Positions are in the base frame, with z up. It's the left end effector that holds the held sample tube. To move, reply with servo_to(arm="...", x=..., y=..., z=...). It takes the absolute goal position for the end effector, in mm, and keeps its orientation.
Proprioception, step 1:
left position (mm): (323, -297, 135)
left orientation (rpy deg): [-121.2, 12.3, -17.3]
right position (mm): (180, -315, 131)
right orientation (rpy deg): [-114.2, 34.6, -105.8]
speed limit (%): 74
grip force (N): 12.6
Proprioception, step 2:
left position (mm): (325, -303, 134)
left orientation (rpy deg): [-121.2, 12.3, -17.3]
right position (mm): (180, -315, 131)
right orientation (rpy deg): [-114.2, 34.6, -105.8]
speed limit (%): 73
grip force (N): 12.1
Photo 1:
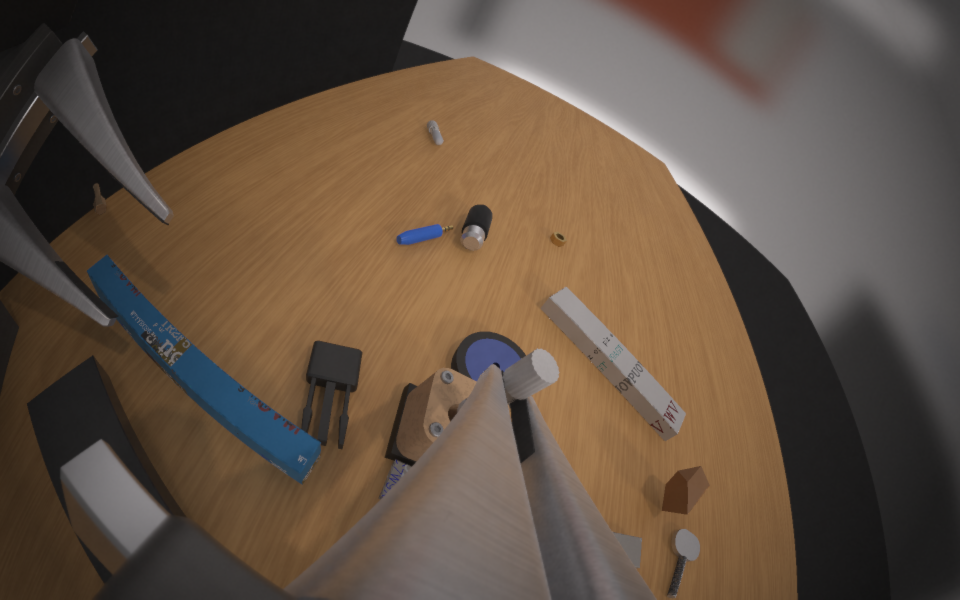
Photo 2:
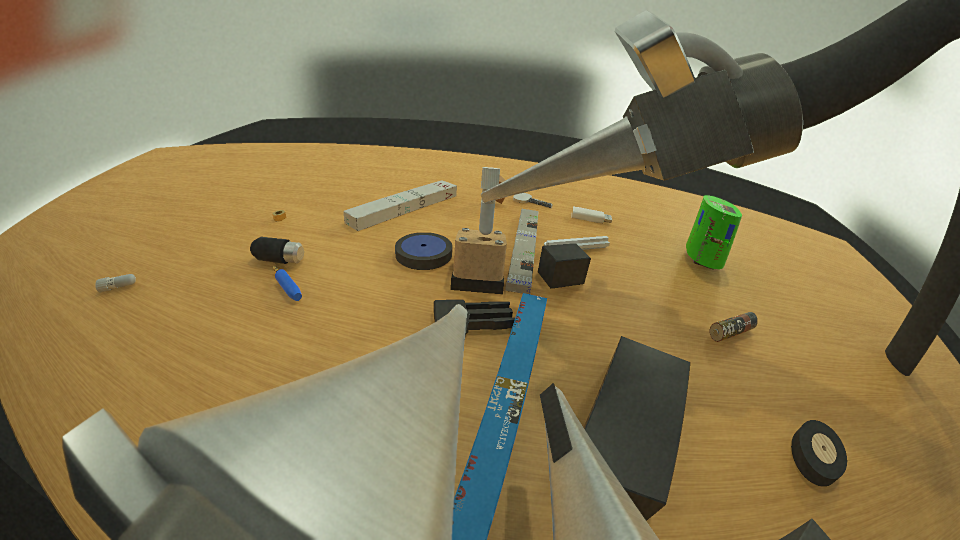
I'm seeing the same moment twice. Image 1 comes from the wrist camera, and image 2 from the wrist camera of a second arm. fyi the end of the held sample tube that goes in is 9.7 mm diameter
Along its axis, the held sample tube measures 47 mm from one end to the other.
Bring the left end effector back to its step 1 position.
servo_to(arm="left", x=323, y=-297, z=135)
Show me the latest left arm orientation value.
[-121.2, 12.3, -17.3]
